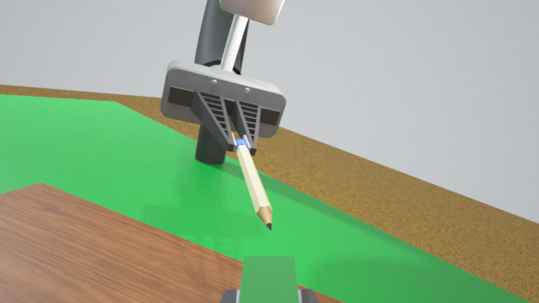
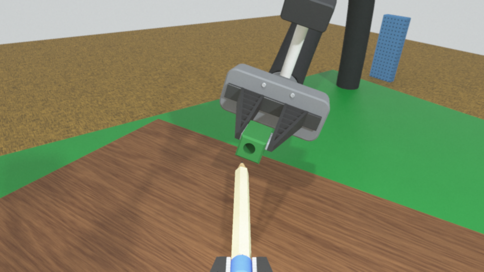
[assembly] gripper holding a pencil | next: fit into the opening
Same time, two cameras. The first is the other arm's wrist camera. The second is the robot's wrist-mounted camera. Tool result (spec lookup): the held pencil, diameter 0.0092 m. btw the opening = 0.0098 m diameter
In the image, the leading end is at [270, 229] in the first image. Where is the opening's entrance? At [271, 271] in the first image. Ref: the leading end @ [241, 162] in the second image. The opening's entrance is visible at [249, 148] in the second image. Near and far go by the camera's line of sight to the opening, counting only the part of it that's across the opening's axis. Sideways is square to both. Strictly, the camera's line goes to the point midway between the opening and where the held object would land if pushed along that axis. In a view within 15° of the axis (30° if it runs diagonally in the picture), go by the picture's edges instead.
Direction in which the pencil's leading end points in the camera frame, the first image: [0.22, 0.42, -0.88]
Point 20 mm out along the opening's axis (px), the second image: [243, 159]
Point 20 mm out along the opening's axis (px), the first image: [271, 242]
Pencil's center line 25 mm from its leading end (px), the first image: [260, 202]
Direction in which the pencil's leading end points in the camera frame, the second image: [0.00, -0.38, 0.93]
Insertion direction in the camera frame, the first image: [0.00, 0.37, -0.93]
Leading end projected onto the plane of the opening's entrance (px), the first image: [271, 267]
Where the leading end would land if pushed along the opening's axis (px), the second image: [250, 146]
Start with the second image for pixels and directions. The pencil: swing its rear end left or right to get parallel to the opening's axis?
Left
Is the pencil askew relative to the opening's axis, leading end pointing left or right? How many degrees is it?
12° left
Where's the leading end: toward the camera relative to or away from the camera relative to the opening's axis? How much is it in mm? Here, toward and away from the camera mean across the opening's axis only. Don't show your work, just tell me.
1.9 mm toward
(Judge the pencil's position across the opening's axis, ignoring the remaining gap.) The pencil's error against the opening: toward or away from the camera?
Toward
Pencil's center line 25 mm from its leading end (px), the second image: [241, 179]
